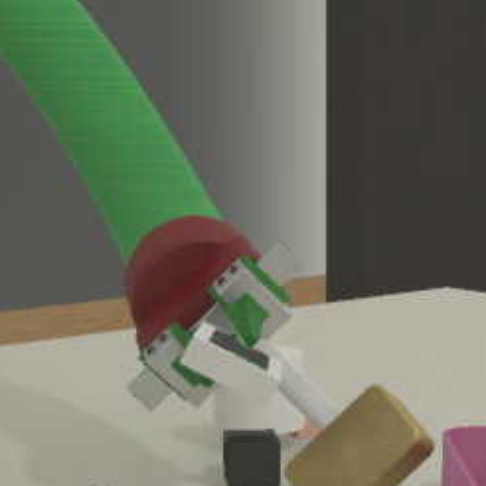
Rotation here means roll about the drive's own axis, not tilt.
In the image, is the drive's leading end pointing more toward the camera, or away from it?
toward
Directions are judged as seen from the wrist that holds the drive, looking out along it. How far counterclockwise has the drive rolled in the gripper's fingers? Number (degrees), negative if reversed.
-18
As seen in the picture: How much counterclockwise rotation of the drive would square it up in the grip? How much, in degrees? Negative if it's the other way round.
-18
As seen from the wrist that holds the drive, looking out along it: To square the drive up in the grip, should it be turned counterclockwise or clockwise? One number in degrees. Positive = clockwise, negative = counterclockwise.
-18
